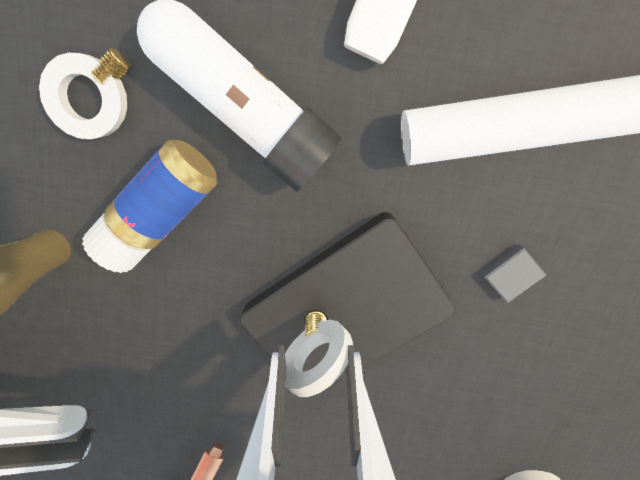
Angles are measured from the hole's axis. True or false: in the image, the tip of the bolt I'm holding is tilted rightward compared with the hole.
False

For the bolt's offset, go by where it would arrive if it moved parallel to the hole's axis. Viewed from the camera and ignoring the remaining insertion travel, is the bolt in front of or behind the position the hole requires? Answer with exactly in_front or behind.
in_front

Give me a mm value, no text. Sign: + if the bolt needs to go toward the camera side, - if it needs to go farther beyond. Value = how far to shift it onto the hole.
-2.0

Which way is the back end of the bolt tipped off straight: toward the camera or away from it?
The back end is tipped away from the camera.

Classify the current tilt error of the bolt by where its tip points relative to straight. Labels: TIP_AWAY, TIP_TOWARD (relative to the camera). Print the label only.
TIP_TOWARD

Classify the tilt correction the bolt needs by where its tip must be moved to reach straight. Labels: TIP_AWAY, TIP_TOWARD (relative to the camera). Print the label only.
TIP_AWAY
